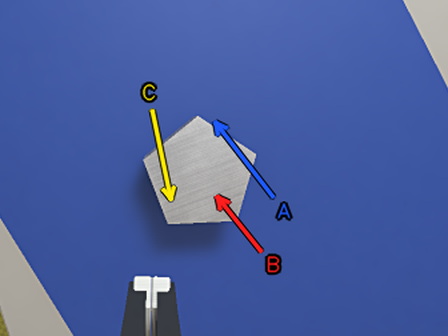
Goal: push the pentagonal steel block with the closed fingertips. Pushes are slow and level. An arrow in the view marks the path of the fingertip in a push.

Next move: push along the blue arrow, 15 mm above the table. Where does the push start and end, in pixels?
From (272, 196) to (215, 122)

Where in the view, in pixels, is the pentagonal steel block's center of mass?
(197, 172)

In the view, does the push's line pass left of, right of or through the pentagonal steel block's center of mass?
Right of it

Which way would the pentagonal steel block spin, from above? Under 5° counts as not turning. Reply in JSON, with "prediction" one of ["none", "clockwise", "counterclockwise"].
{"prediction": "counterclockwise"}
